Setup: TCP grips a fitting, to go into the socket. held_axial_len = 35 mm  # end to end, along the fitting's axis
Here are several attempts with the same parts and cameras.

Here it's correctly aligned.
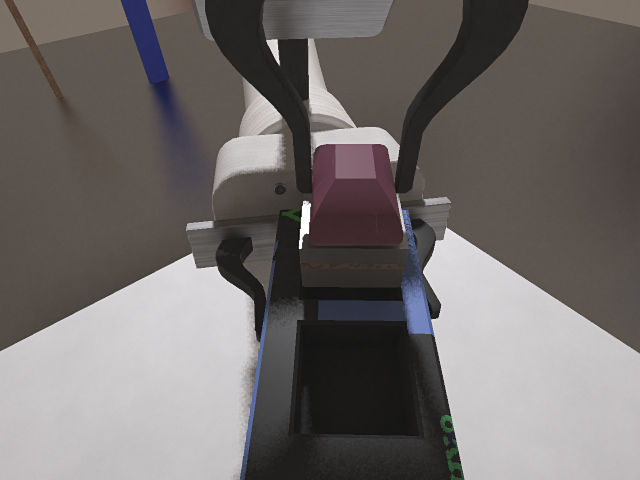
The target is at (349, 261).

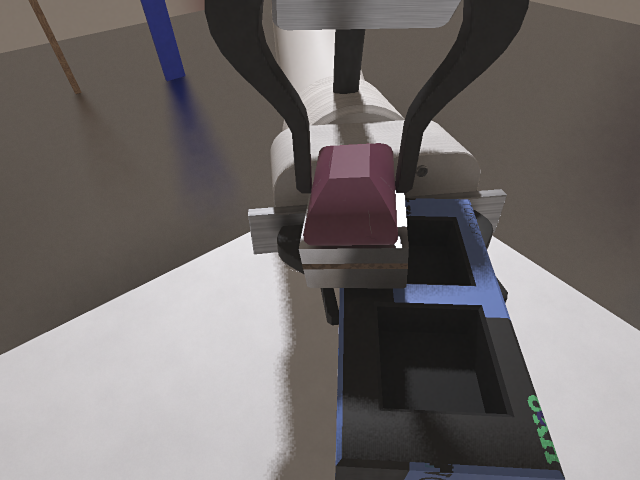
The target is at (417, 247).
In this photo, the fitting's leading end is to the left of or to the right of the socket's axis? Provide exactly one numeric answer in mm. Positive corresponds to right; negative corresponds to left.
-19
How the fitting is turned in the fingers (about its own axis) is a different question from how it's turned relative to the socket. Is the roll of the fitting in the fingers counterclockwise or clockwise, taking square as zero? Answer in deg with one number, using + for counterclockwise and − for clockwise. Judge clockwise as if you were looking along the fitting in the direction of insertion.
-4.5
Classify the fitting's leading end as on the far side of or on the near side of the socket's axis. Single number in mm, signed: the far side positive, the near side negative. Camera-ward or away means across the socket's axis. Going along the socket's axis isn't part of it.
-10
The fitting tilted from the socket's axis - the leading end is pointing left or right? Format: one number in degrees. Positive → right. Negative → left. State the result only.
6.1

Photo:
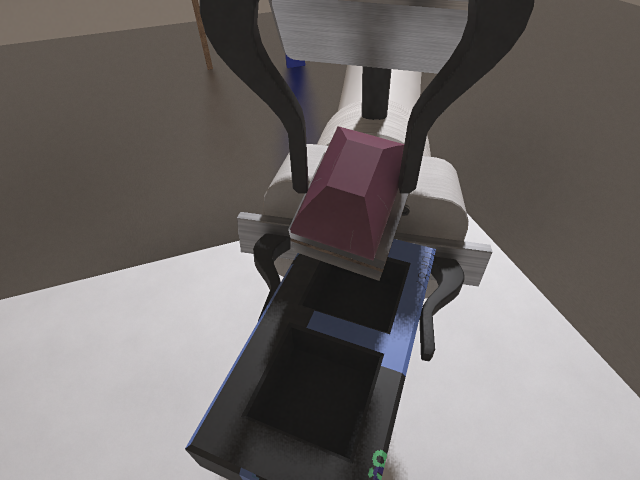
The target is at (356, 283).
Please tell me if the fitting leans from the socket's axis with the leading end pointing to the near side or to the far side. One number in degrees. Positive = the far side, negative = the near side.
19.4
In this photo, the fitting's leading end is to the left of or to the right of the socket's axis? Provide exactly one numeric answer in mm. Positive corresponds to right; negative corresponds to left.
-3
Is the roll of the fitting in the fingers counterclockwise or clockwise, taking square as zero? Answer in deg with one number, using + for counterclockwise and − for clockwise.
-20.2
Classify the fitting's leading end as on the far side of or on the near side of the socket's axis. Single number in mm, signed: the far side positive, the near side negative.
9
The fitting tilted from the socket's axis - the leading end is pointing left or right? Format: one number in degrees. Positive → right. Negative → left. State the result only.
-1.0

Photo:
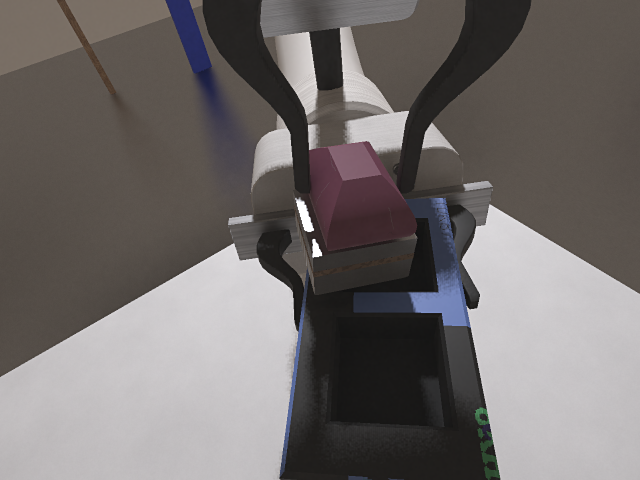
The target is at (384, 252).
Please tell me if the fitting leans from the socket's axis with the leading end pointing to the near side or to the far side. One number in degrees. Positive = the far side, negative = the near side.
-3.0
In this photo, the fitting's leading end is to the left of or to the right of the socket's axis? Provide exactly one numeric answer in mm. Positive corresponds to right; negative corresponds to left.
-11
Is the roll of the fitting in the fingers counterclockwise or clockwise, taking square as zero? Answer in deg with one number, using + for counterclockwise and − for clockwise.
14.5
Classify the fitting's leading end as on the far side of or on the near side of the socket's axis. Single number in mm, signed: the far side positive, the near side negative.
-3
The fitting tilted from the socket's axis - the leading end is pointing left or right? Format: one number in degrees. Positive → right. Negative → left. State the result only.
-6.0

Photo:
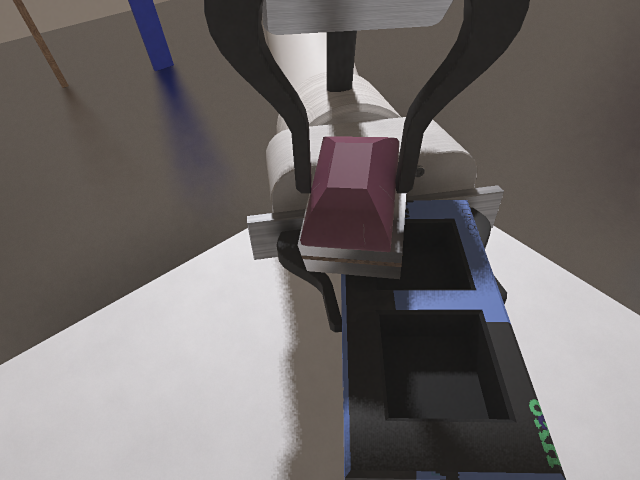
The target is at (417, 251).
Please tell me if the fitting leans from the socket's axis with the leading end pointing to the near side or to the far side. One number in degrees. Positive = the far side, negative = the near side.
11.3
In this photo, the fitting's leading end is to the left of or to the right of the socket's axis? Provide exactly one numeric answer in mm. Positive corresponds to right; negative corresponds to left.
-20
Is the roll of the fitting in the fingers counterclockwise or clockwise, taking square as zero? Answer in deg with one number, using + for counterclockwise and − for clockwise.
-8.5
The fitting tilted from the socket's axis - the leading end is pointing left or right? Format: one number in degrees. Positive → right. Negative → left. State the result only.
3.3

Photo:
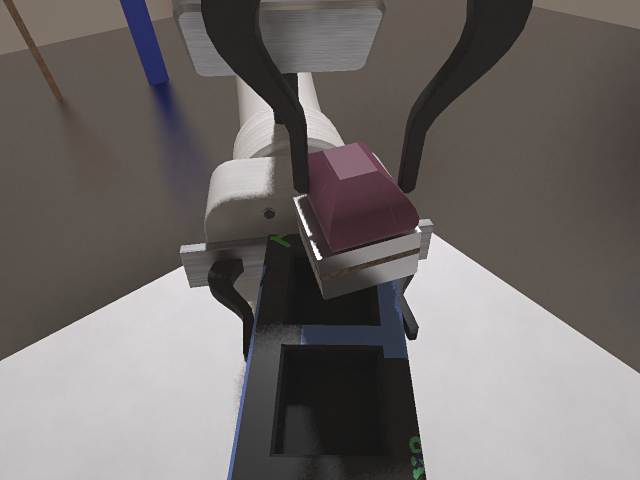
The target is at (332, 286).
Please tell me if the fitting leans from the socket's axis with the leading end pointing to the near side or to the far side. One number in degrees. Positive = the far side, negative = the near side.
-2.2
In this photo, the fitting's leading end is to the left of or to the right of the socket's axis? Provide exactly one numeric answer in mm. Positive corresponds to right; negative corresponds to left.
7
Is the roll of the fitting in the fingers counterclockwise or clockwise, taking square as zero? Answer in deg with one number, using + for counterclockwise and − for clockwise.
17.2
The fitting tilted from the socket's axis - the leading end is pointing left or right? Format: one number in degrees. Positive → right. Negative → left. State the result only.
5.0

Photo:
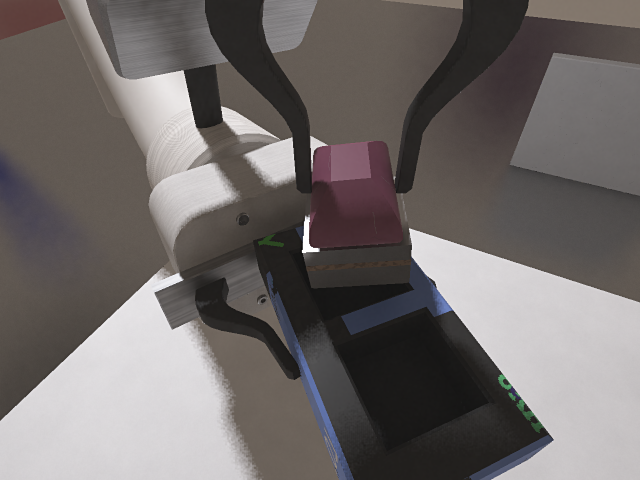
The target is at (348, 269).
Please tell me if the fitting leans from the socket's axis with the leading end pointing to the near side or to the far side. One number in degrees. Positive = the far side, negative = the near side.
2.1
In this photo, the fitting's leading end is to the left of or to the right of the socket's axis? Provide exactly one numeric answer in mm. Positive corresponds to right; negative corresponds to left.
3
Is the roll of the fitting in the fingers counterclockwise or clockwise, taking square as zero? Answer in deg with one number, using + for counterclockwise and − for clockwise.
0.1
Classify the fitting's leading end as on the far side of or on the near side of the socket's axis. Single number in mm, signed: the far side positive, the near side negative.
2
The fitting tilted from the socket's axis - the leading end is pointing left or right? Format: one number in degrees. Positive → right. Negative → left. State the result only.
6.1

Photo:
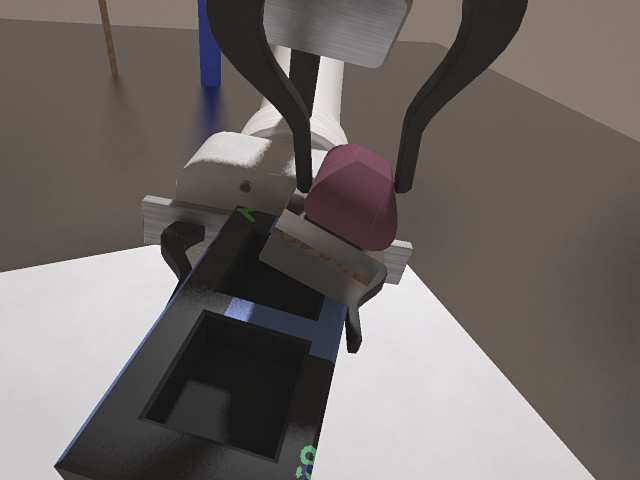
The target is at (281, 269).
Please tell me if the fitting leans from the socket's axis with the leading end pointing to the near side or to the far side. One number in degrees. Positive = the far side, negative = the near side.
-9.9
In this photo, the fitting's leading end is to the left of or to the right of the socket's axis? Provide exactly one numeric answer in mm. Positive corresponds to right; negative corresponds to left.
9
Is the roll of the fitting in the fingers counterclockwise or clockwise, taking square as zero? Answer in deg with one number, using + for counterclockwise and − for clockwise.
-7.0
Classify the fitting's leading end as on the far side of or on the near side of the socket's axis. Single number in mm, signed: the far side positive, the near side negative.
-1
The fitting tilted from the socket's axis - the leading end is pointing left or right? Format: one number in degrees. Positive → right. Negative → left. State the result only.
-18.2
